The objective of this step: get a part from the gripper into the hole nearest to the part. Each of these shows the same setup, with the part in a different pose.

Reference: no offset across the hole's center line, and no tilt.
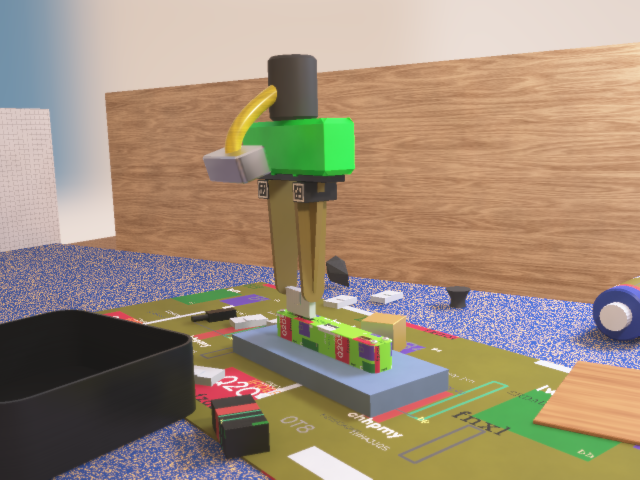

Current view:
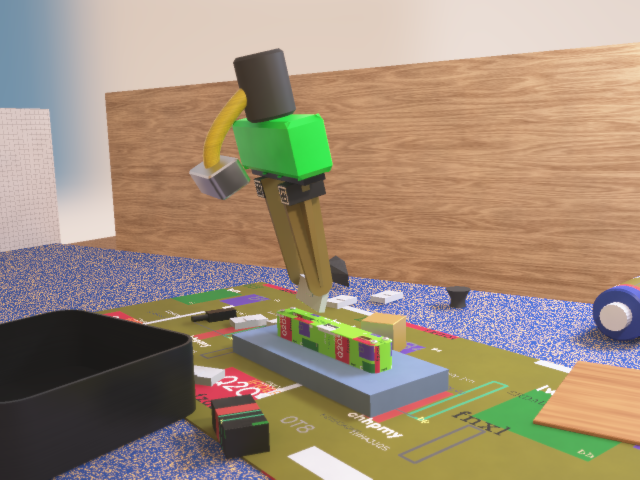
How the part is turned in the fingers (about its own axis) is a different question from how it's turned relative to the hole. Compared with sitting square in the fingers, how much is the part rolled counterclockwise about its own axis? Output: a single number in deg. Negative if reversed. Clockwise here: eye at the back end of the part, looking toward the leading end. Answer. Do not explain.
12
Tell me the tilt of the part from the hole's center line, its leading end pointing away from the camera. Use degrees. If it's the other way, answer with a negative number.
5
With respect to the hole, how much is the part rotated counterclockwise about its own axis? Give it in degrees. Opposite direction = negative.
1
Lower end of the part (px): (309, 305)
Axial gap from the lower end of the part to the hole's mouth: 8.8 mm

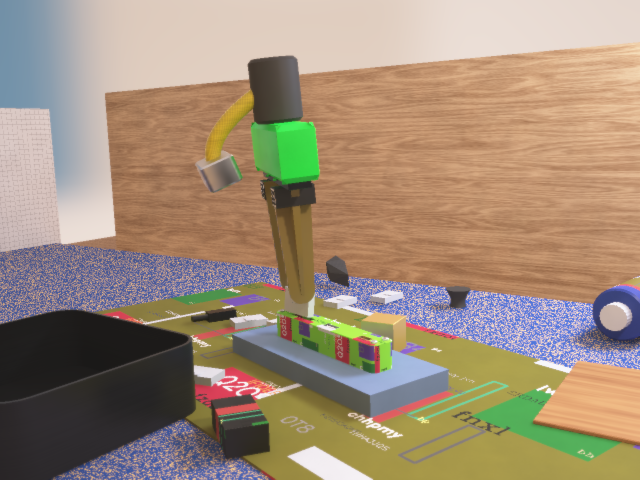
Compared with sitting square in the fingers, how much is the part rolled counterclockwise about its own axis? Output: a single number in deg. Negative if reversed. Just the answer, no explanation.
23
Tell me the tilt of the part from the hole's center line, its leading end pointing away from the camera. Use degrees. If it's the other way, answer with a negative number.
-5
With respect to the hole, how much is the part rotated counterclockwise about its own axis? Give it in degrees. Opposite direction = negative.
1
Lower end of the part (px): (298, 313)
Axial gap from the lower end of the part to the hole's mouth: 1.2 mm
